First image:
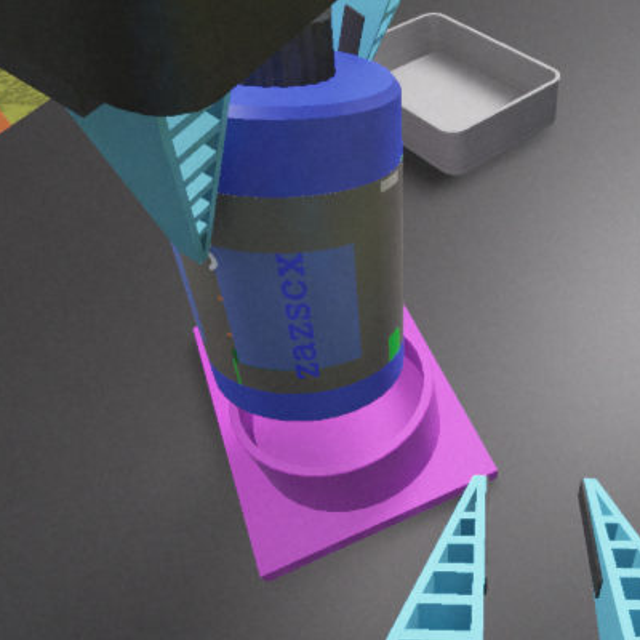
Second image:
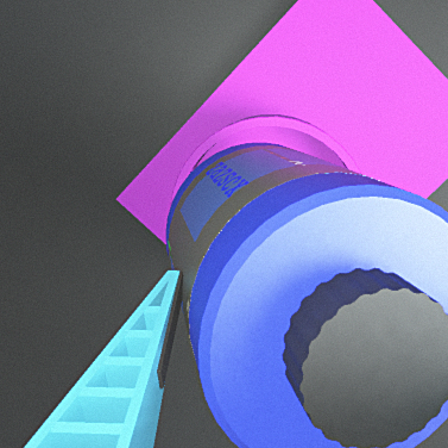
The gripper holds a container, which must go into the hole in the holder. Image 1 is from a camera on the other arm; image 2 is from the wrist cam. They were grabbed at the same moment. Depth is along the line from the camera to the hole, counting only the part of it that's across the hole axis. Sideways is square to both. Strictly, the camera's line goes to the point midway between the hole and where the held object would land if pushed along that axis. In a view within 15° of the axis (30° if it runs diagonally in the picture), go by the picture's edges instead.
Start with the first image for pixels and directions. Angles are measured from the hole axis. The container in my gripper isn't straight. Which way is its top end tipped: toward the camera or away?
Away from the camera.
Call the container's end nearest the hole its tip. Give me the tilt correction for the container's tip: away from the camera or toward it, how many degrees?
Away from the camera, 10°
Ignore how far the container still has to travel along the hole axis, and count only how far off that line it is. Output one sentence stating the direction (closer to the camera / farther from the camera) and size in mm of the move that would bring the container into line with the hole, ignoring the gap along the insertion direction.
Move it 3.6 mm farther from the camera.
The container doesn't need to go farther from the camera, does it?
Yes, it does.
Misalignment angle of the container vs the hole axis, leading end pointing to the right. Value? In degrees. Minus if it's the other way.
-12
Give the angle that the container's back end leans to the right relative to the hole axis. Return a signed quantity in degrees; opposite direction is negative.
12
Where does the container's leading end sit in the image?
(312, 362)
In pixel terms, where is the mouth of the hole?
(331, 384)
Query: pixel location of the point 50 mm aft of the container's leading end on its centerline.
(292, 231)
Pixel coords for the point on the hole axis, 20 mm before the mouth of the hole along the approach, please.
(318, 352)
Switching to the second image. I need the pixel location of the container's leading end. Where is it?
(256, 231)
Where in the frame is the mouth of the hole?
(270, 218)
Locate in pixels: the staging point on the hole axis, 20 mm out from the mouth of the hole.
(269, 230)
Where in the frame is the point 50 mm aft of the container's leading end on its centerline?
(297, 276)
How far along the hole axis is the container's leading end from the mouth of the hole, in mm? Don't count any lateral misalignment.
20.2 mm
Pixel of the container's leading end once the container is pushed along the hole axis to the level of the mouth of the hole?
(258, 220)
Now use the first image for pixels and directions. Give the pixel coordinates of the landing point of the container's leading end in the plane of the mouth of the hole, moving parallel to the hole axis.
(326, 394)
